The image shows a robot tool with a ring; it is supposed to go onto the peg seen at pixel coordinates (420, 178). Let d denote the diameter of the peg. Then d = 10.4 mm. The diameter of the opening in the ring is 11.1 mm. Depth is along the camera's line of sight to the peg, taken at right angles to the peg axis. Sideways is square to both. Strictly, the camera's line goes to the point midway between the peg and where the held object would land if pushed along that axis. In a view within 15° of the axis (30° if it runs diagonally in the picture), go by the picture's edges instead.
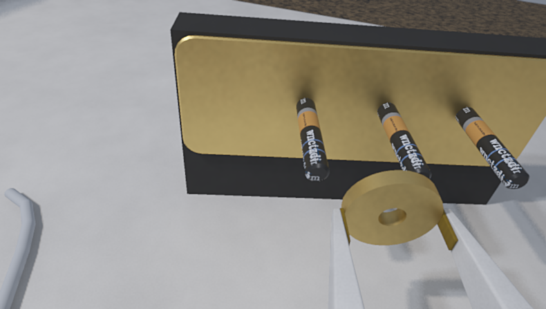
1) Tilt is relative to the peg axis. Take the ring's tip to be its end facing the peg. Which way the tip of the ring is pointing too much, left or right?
It points too much to the right.
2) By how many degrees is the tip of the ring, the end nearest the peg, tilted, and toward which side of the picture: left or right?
3° to the right
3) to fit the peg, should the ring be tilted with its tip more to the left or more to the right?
left
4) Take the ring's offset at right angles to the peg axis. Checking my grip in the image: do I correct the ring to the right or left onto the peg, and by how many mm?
Right, 15.9 mm
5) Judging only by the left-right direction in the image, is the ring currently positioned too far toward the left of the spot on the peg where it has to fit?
Yes
